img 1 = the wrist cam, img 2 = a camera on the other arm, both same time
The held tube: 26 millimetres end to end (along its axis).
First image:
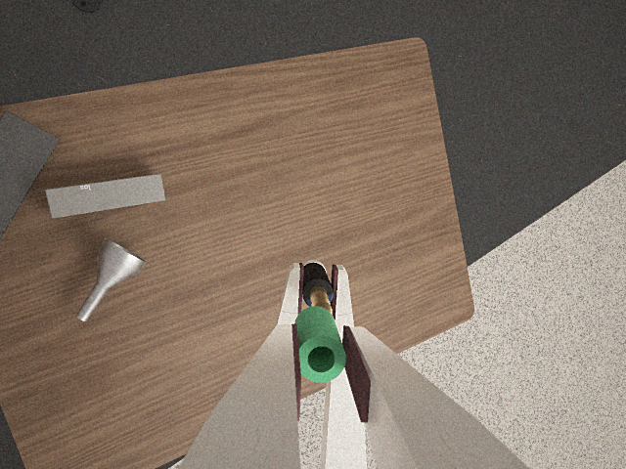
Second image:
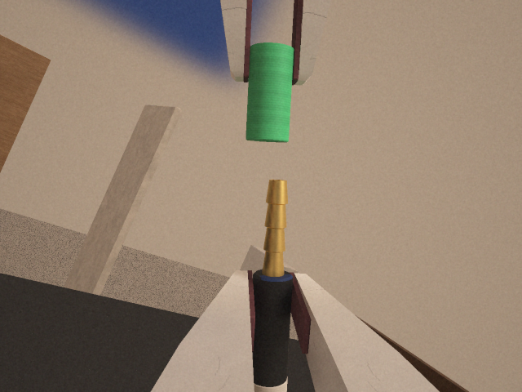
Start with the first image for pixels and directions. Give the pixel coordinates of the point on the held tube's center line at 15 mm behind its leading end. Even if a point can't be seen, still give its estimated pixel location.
(318, 343)

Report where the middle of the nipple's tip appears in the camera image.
(324, 316)

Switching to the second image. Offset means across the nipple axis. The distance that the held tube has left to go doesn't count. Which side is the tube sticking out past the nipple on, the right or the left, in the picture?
left

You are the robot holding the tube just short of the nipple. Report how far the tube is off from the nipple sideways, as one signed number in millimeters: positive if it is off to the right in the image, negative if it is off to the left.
-4 mm

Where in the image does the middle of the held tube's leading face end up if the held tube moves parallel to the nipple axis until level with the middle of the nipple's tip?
(265, 179)

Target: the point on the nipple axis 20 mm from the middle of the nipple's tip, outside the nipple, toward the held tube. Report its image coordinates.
(281, 109)

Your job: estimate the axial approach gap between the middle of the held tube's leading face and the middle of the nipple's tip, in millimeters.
11

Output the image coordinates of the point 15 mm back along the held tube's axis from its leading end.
(269, 87)

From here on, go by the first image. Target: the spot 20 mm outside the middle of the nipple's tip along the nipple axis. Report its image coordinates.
(329, 338)

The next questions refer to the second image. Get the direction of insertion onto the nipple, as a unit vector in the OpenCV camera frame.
[-0.05, 0.99, 0.09]

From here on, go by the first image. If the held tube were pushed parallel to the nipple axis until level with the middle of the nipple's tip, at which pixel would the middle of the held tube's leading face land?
(312, 314)

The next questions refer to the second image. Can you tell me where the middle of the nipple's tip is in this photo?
(278, 180)

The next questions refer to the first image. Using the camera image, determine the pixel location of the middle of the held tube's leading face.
(314, 325)

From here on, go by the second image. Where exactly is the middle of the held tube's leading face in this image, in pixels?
(267, 141)
